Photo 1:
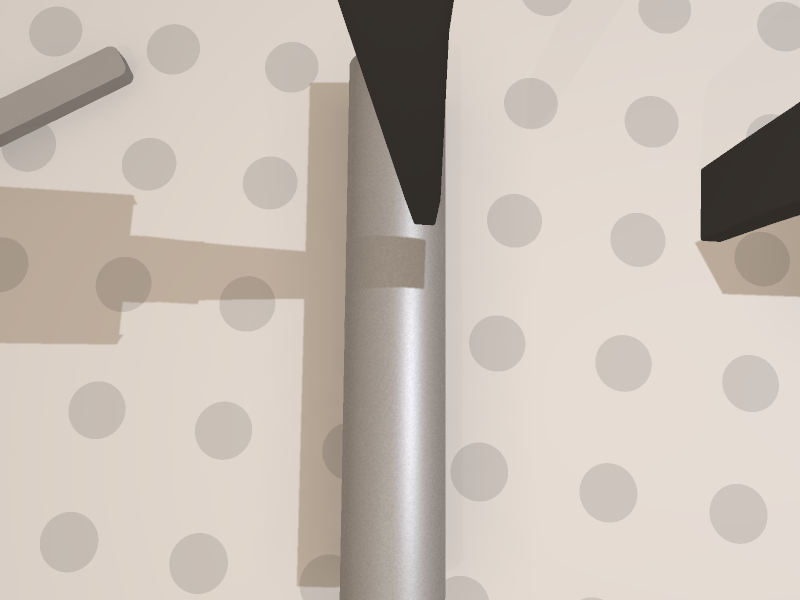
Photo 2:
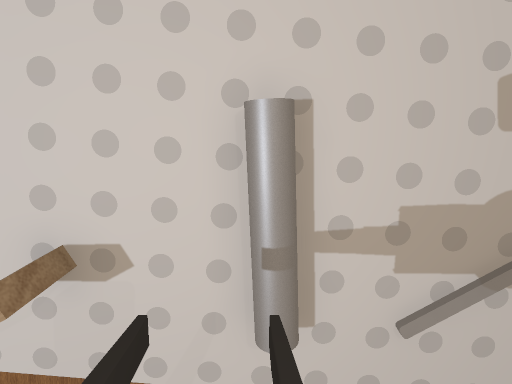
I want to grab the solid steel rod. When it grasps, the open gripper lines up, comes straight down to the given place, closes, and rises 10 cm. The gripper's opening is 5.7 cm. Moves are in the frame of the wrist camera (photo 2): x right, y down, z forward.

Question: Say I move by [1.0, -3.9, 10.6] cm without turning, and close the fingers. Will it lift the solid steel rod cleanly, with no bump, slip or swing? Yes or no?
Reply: No

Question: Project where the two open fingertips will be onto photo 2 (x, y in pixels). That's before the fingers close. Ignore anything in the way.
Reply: [206, 224] and [276, 224]
